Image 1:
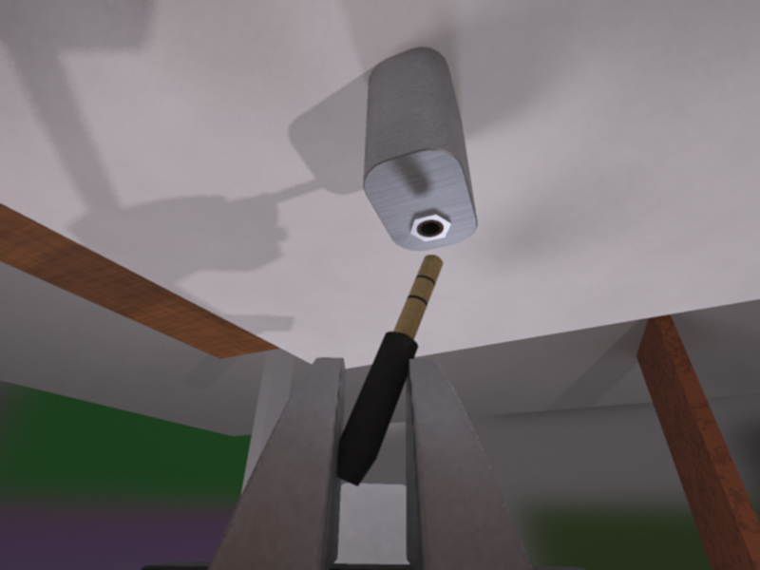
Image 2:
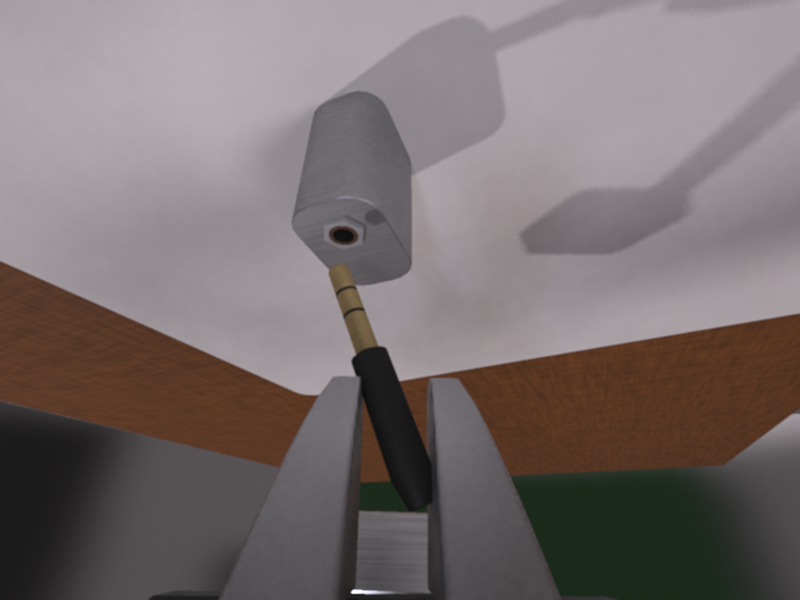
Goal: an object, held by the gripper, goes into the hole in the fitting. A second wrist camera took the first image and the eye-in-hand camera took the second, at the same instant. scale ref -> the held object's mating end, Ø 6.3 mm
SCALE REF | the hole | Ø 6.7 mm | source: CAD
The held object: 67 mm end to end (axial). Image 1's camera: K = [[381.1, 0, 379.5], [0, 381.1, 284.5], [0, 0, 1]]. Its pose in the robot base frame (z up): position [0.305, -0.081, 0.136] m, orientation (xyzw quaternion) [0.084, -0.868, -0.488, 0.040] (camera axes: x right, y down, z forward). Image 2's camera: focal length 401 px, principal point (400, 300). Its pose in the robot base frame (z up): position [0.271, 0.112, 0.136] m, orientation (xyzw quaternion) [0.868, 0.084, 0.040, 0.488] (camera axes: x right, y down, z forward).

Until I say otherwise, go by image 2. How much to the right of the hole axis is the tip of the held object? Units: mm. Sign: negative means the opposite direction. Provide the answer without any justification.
-0.6

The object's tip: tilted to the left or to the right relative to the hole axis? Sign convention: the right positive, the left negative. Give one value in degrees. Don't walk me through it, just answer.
-21

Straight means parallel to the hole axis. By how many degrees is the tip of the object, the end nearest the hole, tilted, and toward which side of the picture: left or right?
21° to the left
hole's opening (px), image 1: (430, 228)
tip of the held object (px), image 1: (434, 259)
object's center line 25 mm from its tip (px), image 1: (407, 325)
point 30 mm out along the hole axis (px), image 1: (435, 308)
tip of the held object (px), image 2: (337, 268)
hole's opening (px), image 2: (343, 235)
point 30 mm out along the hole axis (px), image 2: (334, 319)
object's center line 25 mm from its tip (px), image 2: (363, 339)
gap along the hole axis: 12.5 mm
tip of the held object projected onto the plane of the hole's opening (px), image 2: (341, 236)
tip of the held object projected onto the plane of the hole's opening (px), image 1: (432, 228)
